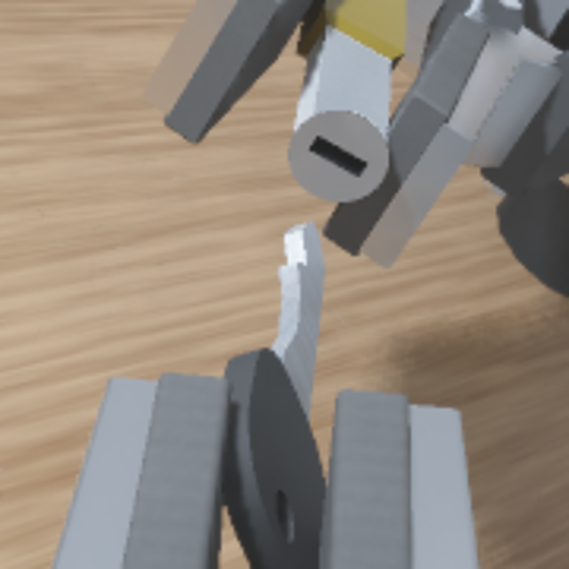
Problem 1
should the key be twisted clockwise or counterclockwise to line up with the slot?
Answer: counterclockwise

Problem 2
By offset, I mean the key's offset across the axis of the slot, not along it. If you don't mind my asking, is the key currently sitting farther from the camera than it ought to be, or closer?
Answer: closer

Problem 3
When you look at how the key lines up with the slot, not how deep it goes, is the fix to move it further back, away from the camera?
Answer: Yes

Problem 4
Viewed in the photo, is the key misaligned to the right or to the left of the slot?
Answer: Left
